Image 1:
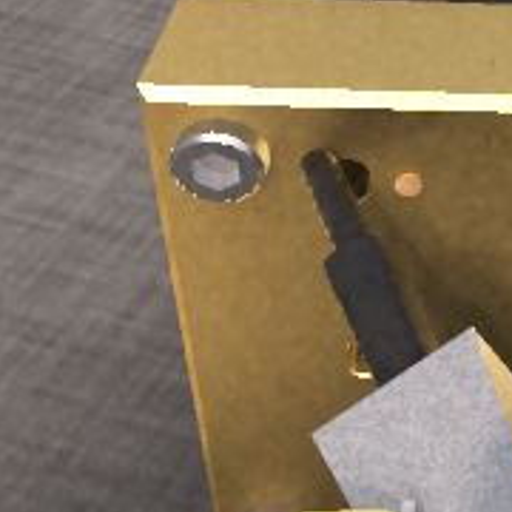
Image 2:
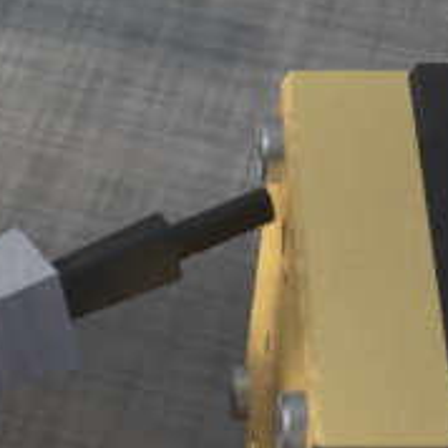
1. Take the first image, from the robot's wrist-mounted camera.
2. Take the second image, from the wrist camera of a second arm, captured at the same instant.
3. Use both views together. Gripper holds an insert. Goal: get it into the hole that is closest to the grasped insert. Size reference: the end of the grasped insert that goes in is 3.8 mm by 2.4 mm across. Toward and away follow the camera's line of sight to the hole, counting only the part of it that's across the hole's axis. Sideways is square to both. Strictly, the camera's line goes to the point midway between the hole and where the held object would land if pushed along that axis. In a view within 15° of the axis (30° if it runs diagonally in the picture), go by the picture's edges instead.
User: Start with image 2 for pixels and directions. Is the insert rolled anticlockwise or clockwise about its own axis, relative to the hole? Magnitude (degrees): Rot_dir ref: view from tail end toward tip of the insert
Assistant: 24 deg anticlockwise
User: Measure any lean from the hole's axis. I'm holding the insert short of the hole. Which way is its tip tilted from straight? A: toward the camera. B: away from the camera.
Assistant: B
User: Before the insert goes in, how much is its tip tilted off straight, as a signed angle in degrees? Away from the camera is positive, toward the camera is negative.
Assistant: +15°
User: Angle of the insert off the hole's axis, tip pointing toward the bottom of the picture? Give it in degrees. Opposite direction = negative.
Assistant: -22
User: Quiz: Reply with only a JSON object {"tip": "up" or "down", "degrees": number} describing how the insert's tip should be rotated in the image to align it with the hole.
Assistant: {"tip": "down", "degrees": 22}
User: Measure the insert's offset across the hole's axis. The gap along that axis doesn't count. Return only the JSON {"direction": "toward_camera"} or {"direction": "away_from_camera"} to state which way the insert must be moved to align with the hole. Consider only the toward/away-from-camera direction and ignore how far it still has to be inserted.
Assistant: {"direction": "away_from_camera"}
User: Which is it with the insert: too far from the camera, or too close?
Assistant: Too close to the camera, 1.3 mm.
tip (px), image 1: [320, 166]
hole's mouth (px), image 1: [350, 181]
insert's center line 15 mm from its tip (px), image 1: [386, 316]
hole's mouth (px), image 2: [283, 236]
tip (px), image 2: [268, 203]
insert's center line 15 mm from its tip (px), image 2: [130, 262]
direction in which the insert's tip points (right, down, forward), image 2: [0.90, -0.38, 0.23]
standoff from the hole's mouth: 1.6 mm
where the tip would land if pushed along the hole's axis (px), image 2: [285, 203]
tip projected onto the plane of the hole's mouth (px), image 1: [324, 151]
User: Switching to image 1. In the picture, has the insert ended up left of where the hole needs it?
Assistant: Yes
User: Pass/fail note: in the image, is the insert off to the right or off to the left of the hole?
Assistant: Off to the left
